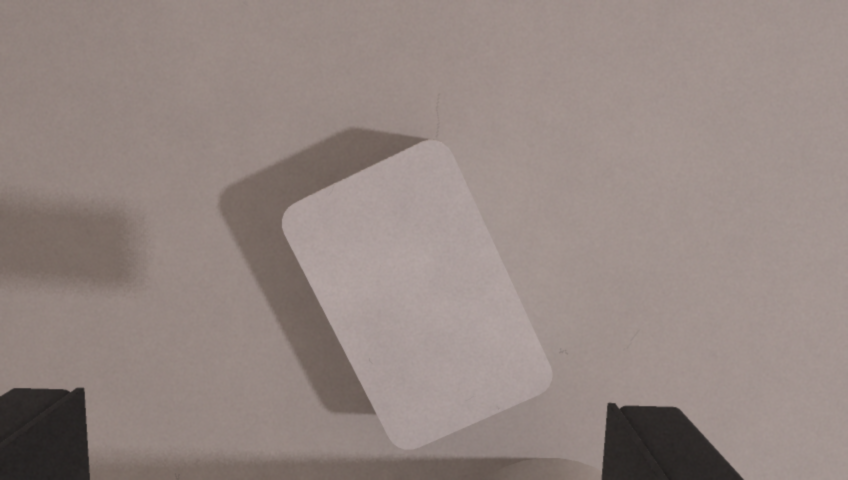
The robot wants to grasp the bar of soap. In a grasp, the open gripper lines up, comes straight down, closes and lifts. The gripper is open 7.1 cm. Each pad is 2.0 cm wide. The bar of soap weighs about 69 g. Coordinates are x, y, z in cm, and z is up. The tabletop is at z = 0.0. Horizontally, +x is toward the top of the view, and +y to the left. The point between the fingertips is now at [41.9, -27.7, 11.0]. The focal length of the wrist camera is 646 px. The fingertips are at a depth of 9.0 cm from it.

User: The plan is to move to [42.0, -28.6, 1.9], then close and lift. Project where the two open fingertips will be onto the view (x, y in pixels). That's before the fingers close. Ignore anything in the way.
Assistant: [291, 292] and [545, 299]

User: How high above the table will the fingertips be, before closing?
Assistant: 1.9 cm

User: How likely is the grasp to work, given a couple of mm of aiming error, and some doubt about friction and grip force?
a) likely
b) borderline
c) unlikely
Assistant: a
